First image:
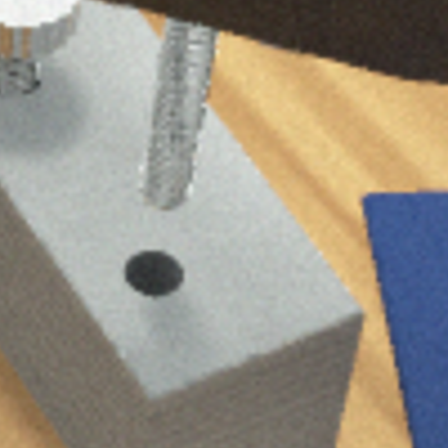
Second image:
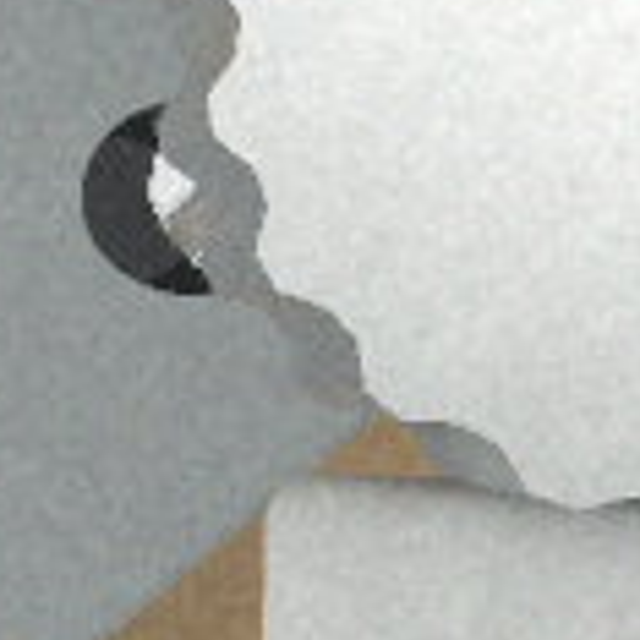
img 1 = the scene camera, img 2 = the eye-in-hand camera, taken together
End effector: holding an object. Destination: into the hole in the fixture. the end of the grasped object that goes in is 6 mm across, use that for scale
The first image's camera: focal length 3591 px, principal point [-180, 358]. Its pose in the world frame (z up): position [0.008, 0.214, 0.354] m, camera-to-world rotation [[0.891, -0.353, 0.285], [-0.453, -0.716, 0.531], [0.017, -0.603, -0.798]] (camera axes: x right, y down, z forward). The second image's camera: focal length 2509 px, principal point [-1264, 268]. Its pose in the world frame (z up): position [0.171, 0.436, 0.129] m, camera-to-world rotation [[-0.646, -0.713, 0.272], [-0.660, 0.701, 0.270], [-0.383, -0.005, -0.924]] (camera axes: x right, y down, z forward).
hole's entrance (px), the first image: [153, 273]
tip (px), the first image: [164, 191]
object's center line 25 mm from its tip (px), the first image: [189, 42]
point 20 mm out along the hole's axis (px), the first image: [170, 161]
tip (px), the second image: [263, 185]
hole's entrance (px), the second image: [192, 196]
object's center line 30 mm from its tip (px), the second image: [555, 105]
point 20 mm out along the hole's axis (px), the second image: [303, 173]
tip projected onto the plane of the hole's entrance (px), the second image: [188, 200]
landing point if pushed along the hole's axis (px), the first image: [152, 272]
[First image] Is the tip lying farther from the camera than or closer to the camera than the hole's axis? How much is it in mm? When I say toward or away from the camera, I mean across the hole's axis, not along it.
farther, 0.2 mm
